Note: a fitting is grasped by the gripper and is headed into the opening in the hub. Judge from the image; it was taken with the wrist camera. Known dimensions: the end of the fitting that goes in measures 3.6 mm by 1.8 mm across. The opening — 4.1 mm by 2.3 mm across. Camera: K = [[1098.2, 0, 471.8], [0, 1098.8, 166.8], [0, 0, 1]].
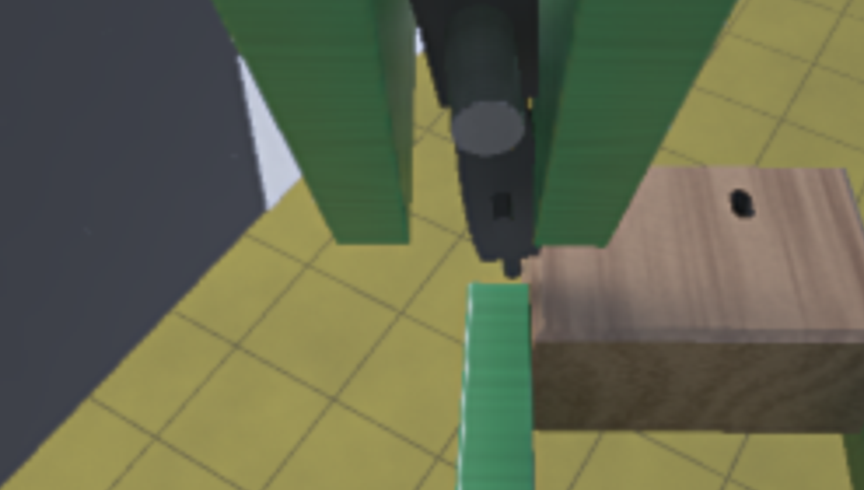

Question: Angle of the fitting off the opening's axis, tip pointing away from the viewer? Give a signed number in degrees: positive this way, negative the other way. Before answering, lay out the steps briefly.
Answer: Tip at [512, 264]
20 mm back along its center line: [490, 106]
If it were straight, that would be at [520, 100]
The difference has a component of 9.1 px toward the viewer
At about 8.7 px/mm, that's 9.1 / 8.7 = 1.0 mm
Its tail end leans asin(1.0 / 20) = 3° that way, so its tip points away from the viewer
So: 3

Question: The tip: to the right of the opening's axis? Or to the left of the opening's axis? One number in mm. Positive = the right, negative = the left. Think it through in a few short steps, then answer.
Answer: Tip at [512, 264], opening at [741, 204]
Gap along the axis ≈ 2.0 mm
Pushed straight in, it lands at [511, 278]
Its miss has a component of 215.0 px to the left
Scale that way ≈ 10.57 px/mm
Offset = 215.0 / 10.57 = 20.3 mm
So: -20.3

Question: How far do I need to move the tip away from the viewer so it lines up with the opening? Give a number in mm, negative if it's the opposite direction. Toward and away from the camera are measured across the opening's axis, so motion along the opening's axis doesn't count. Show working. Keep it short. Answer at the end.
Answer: Tip at [512, 264], opening at [741, 204]
Gap along the axis ≈ 2.0 mm
Pushed straight in, it lands at [511, 278]
Its miss has a component of 112.4 px toward the viewer
Scale that way ≈ 7.8 px/mm
Offset = 112.4 / 7.8 = 14.4 mm
So: 14.4

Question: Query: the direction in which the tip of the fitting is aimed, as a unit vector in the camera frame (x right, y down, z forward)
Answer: [0.11, 0.68, 0.72]

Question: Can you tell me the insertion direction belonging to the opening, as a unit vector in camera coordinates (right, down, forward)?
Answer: [-0.01, 0.71, 0.71]

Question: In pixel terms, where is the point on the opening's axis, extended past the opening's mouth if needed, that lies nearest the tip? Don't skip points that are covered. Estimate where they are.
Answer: [745, 189]
